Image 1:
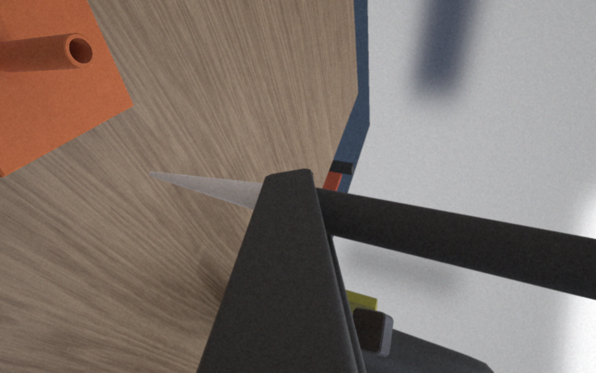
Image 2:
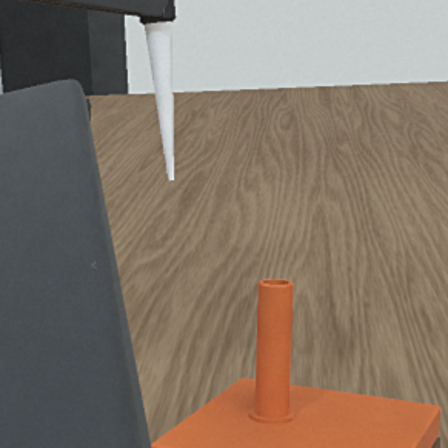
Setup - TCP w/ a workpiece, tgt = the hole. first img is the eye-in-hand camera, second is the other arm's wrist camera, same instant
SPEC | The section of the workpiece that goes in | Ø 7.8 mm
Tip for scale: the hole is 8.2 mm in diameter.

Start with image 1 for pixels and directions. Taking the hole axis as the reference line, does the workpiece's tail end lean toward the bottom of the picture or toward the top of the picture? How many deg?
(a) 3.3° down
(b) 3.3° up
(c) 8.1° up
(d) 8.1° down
a
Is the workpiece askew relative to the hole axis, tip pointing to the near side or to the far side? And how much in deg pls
Far side, 3.7°
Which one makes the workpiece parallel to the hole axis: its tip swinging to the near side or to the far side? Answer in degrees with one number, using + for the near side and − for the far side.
+3.7
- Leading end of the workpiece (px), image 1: [151, 173]
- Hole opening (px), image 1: [81, 50]
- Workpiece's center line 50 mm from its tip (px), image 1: [292, 204]
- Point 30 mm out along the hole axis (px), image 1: [146, 45]
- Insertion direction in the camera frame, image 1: [-0.91, -0.10, 0.40]
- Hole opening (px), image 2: [275, 282]
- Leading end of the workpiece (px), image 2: [171, 180]
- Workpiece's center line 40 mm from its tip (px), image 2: [159, 35]
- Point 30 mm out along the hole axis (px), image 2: [279, 187]
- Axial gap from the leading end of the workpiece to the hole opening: 34.5 mm
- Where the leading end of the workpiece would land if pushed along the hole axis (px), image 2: [171, 296]
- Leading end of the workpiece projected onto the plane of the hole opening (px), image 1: [77, 165]
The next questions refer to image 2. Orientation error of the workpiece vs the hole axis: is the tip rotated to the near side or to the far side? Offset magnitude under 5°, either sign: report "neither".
neither
